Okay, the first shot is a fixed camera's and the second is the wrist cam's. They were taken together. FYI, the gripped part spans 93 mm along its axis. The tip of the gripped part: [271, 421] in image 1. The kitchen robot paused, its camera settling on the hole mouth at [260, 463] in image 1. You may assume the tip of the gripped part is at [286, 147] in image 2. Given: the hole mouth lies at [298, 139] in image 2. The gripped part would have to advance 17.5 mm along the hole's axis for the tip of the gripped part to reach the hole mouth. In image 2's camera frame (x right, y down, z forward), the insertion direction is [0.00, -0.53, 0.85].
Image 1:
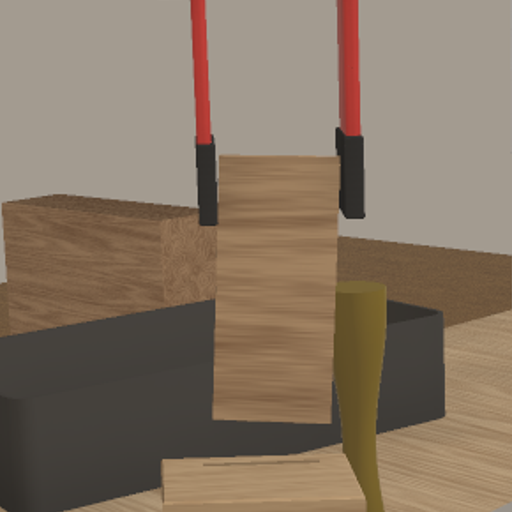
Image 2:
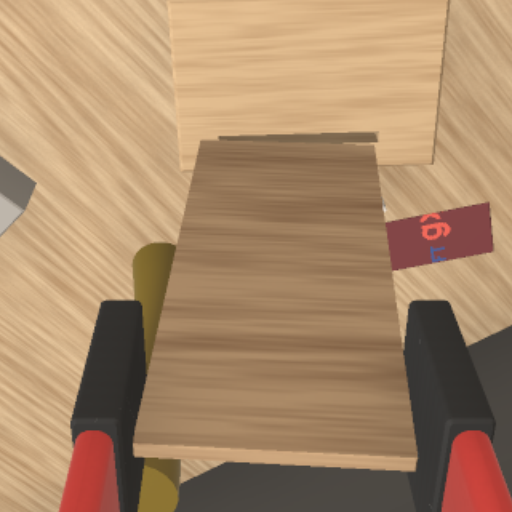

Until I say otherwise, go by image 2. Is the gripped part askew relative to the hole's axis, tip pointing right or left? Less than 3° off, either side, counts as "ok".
Right
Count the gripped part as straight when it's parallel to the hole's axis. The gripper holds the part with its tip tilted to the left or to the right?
The tip is tilted to the right.
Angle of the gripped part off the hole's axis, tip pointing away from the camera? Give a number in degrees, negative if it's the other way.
-1
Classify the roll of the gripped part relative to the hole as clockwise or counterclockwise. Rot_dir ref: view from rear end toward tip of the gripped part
Clockwise
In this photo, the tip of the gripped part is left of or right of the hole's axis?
Left
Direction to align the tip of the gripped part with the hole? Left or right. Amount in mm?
Right, 3.1 mm
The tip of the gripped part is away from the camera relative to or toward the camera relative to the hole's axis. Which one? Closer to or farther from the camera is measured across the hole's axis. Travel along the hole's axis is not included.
Toward
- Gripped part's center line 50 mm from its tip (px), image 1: [275, 280]
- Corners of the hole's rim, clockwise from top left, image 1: [202, 463], [318, 459], [319, 462], [202, 466]
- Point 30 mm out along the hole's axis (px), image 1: [257, 381]
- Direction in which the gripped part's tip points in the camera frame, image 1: [0.00, 0.99, 0.14]
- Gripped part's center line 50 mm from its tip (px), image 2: [281, 275]
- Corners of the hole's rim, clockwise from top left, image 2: [218, 136], [378, 131], [378, 142], [219, 147]
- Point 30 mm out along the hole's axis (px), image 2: [306, 198]
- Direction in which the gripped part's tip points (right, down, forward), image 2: [0.07, -0.55, 0.83]
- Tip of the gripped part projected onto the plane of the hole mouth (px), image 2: [283, 115]
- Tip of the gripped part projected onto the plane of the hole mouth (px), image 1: [273, 468]
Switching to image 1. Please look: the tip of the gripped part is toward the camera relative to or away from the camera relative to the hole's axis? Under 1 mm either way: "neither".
Toward
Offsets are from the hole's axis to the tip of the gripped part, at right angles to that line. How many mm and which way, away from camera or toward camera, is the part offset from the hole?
6.4 mm toward the camera.
